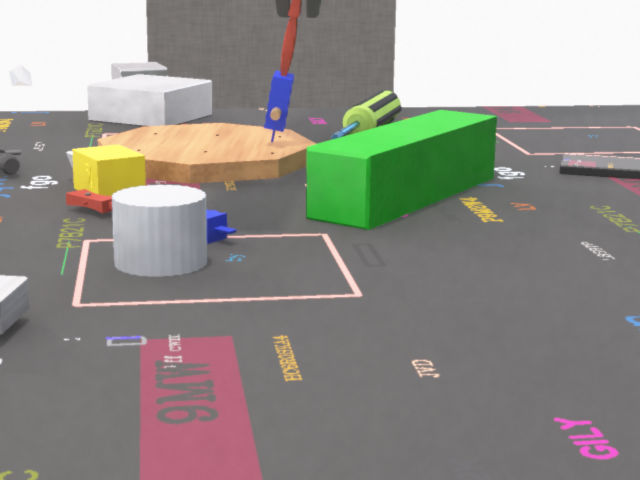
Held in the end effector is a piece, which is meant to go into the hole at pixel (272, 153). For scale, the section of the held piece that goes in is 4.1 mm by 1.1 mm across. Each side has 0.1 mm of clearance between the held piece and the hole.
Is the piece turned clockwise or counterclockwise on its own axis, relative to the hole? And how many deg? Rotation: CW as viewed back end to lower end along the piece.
Unclear from this view: probably between 22 degrees clockwise and 33 degrees counterclockwise. I'd look again from closer, or from another side.
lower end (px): (272, 141)
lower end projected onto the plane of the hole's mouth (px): (272, 144)
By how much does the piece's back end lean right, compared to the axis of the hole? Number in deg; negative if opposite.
+9
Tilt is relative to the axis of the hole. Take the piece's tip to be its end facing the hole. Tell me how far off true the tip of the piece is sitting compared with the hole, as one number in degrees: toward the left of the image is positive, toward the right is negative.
9°
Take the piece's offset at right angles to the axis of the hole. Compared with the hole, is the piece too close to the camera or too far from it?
Too far
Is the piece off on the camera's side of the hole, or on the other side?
the other side
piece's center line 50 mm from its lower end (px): (289, 43)
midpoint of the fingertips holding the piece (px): (298, 17)
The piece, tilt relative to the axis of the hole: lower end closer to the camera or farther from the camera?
farther
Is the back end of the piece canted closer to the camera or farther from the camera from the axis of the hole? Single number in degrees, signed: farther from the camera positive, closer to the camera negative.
-10
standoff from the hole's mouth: 2 mm
